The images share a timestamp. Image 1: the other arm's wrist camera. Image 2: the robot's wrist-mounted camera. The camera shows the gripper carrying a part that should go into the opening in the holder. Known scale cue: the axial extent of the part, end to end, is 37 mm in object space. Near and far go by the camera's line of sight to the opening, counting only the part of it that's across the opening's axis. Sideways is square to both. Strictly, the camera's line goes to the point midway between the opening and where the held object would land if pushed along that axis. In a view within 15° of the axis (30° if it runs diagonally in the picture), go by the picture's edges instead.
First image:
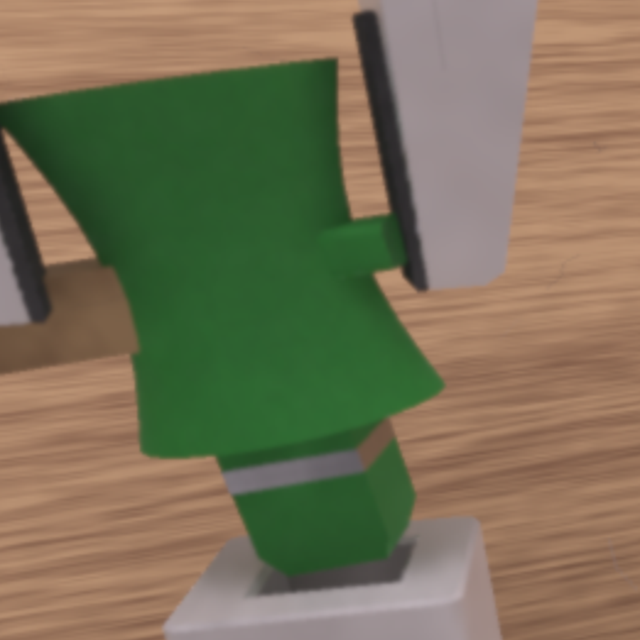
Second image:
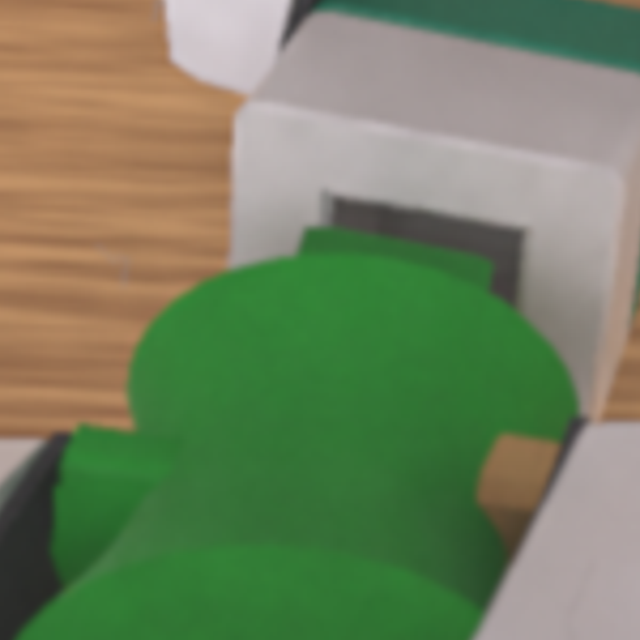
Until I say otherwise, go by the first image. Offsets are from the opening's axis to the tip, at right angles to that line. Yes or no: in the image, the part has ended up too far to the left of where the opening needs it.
No

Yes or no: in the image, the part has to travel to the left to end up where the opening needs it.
Yes

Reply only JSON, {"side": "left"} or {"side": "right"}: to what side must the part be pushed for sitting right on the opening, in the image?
{"side": "left"}

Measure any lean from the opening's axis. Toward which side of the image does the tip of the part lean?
Right

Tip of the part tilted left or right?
Right
